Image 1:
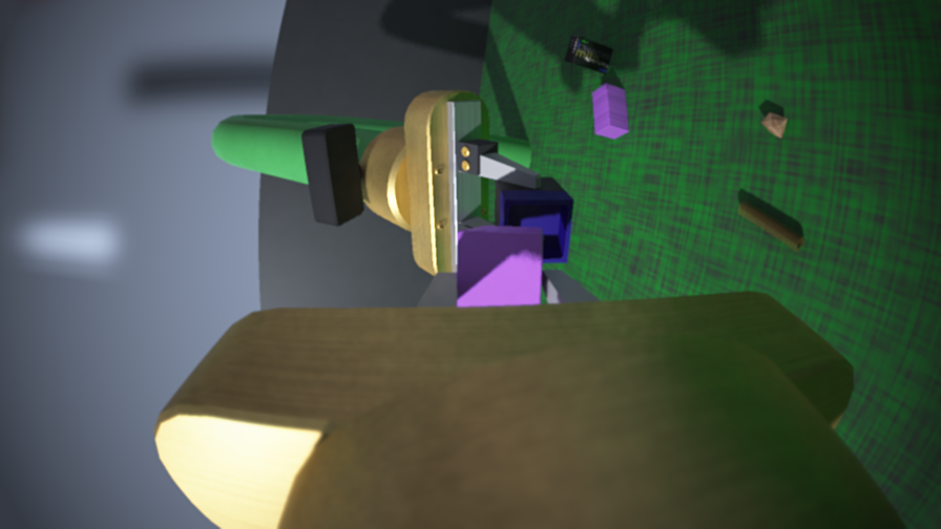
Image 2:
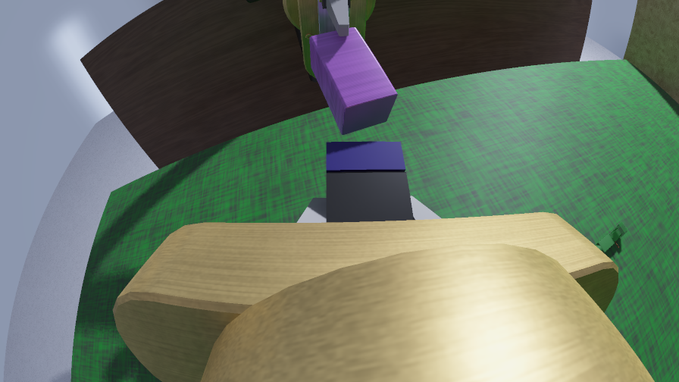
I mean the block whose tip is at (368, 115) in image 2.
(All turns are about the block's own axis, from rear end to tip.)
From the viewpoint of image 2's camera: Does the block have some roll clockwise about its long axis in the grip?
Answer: No
